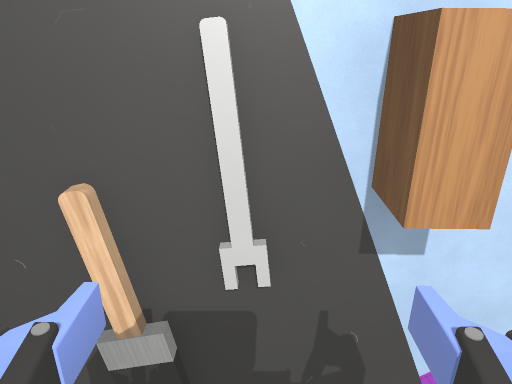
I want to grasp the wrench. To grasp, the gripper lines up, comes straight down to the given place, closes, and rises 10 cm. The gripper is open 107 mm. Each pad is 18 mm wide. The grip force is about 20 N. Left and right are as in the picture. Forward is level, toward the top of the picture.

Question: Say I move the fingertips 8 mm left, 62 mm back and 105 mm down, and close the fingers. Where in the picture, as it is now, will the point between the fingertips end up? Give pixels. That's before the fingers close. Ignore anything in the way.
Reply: [245, 277]

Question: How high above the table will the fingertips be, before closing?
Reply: 6 mm

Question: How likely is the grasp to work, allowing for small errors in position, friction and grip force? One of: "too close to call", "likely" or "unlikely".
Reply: too close to call

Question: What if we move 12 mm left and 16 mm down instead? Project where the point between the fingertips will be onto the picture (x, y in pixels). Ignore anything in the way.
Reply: [226, 279]

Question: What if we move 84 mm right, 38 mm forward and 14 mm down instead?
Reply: [504, 188]

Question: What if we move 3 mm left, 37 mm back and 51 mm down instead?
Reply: [251, 298]

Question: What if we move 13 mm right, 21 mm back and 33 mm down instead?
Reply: [286, 295]
